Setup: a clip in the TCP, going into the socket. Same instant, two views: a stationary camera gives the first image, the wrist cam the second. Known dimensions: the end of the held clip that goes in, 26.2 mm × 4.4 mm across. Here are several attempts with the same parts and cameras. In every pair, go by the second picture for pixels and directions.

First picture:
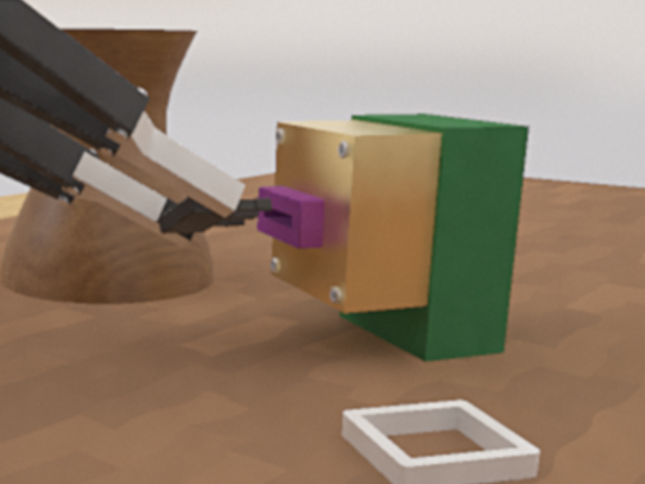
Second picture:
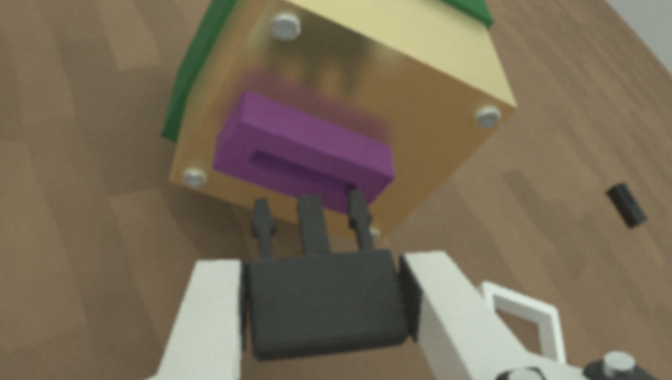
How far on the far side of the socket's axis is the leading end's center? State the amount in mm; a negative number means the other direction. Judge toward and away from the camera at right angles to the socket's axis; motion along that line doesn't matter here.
-1.9
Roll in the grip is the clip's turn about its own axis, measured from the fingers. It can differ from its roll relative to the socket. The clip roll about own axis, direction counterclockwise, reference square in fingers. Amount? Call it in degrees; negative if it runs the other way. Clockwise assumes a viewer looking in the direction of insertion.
0
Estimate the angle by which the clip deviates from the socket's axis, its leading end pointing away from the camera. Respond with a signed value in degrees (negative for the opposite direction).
-1
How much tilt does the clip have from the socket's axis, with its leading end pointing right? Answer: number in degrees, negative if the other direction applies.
-8
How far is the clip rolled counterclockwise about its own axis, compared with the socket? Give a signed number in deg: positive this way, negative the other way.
26
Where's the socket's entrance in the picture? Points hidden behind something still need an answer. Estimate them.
[304, 174]
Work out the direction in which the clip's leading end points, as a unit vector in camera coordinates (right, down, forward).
[-0.09, -0.69, 0.72]
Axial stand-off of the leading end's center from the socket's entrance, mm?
9.3 mm

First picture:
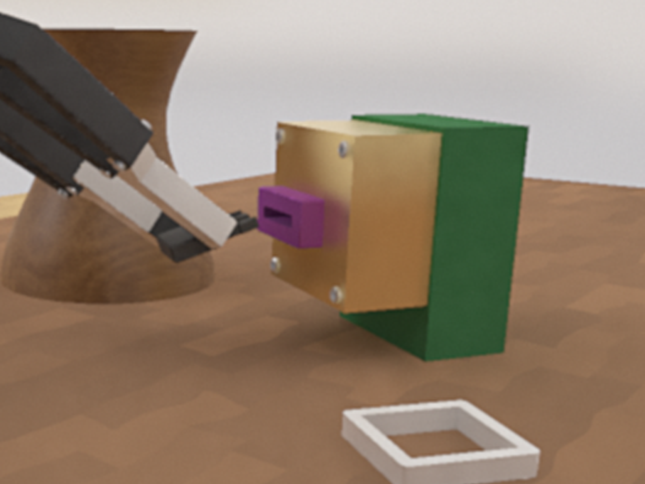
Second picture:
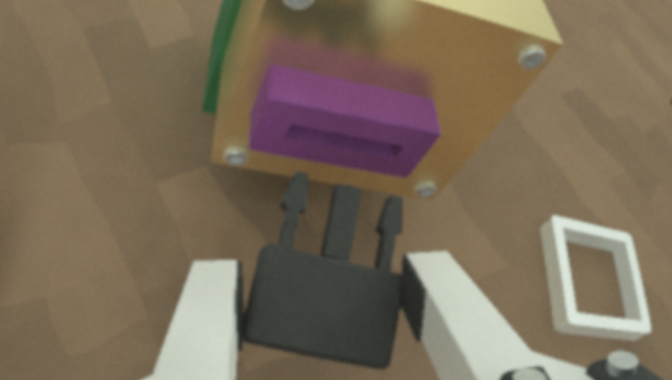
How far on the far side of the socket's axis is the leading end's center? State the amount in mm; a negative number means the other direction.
0.0
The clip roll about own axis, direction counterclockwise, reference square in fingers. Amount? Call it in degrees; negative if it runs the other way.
-9
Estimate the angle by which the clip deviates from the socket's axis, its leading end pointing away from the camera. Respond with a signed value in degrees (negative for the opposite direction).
-15
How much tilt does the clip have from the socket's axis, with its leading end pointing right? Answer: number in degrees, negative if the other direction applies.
13
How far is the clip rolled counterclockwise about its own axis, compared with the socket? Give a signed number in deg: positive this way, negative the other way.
4
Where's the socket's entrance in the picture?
[344, 142]
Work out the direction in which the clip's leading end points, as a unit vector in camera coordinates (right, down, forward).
[0.22, -0.89, 0.40]
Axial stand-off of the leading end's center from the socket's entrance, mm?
12.0 mm

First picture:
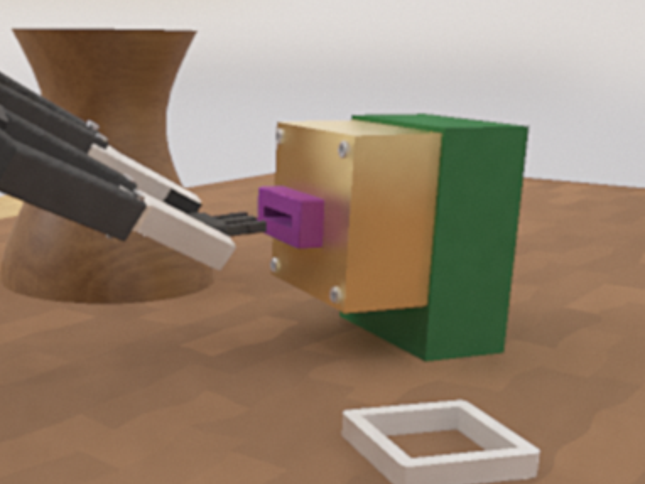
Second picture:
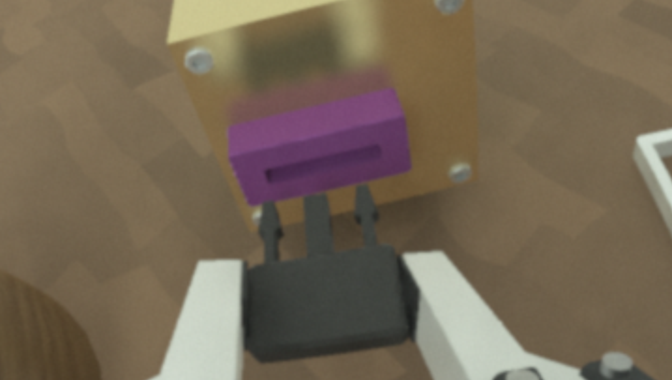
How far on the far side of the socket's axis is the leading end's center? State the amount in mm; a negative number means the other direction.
2.2
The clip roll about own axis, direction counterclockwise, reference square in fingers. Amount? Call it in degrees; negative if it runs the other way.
14
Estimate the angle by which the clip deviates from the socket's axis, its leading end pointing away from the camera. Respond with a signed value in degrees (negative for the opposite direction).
-5
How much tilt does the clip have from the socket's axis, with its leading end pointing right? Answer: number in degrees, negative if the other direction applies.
3
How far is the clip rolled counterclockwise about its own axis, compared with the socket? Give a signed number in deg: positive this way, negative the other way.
0
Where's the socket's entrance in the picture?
[323, 164]
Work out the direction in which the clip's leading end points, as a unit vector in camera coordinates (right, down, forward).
[-0.02, -0.71, 0.71]
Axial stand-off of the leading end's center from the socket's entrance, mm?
7.9 mm
